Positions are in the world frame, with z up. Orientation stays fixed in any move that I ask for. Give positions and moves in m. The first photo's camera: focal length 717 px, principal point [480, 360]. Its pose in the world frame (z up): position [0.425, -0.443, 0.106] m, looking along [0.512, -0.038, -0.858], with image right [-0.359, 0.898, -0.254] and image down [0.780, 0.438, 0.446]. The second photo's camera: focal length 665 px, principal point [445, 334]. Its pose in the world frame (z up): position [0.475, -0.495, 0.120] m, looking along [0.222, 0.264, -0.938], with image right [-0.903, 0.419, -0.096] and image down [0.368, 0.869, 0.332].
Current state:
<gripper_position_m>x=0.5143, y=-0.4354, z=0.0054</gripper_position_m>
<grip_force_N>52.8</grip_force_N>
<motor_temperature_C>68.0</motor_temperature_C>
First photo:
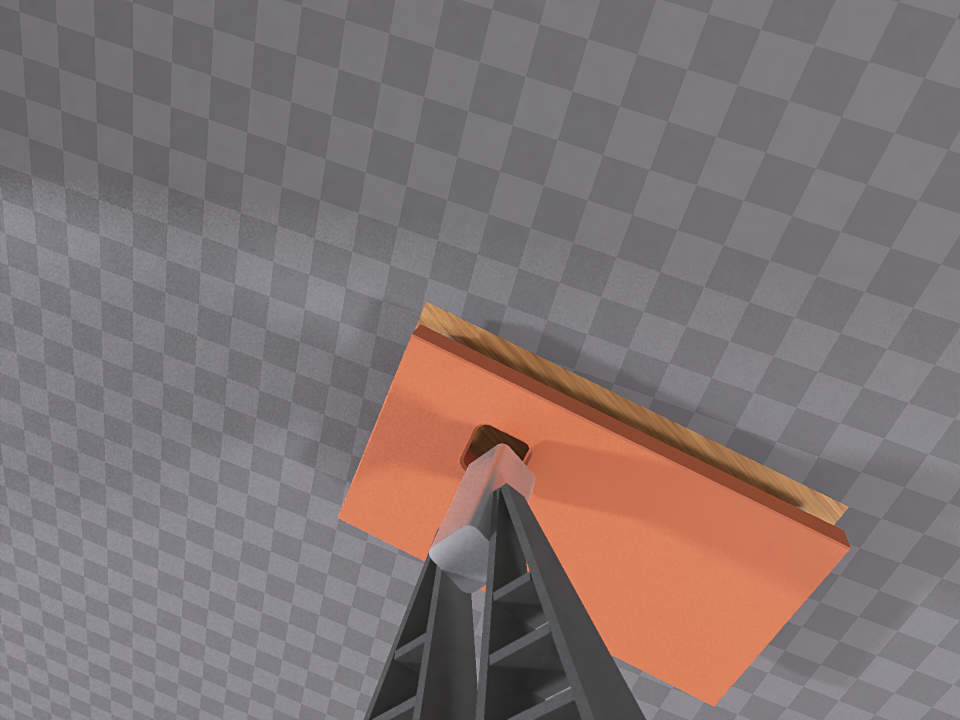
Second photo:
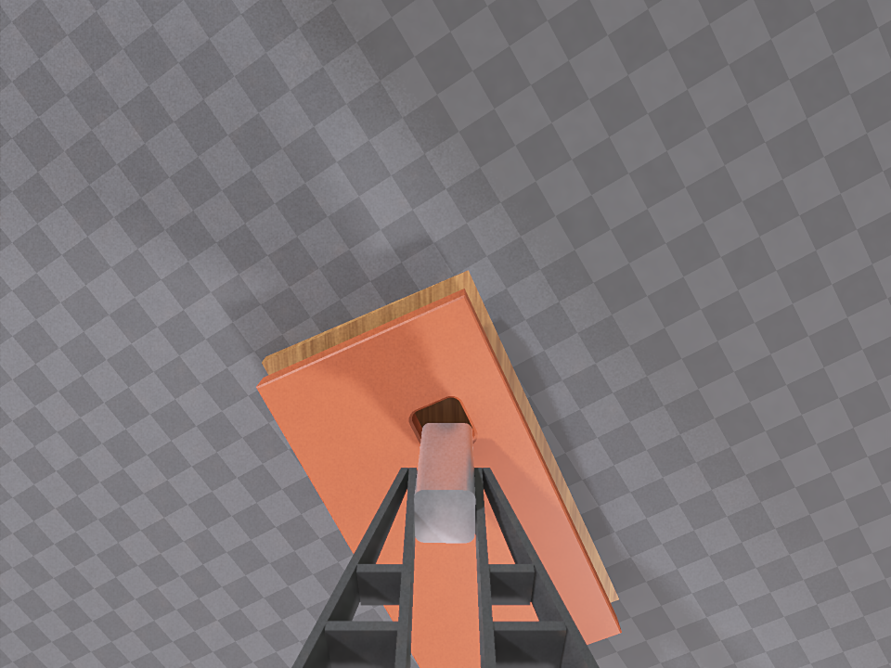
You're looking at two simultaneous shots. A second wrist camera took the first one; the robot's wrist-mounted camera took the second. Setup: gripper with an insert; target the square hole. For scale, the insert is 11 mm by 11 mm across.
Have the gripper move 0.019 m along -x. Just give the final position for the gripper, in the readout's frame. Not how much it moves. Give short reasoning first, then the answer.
Now at x=0.5143, y=-0.4354, z=0.0054
Move by x=-0.0190, y=0.0000, z=0.0000
x: 0.5143 - 0.0190 = 0.4953
y: -0.4354 + 0.0000 = -0.4354
z: 0.0054 + 0.0000 = 0.0054
=> x=0.4953, y=-0.4354, z=0.0054
